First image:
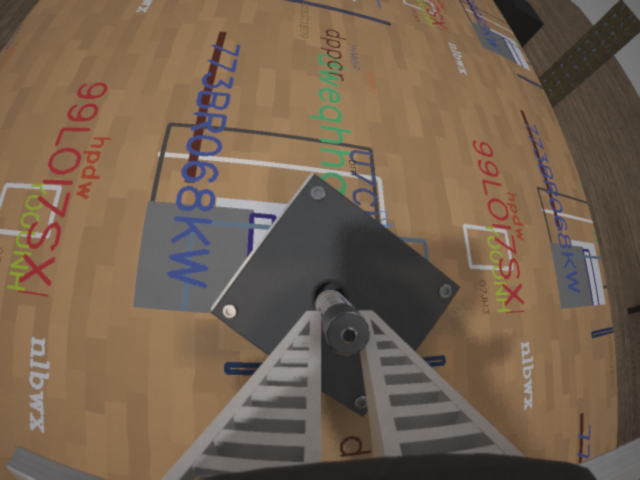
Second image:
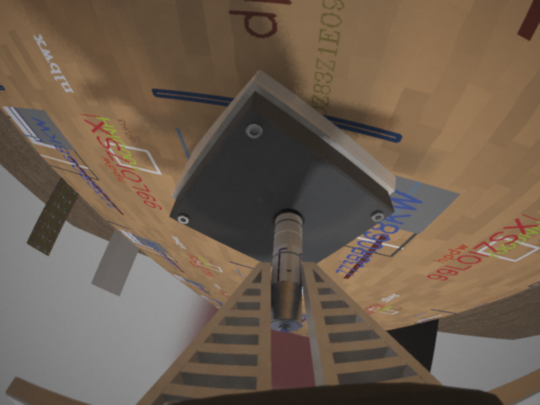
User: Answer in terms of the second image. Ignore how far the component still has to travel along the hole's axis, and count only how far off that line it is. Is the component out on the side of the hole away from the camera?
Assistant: No

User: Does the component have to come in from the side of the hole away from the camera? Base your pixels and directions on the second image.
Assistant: No
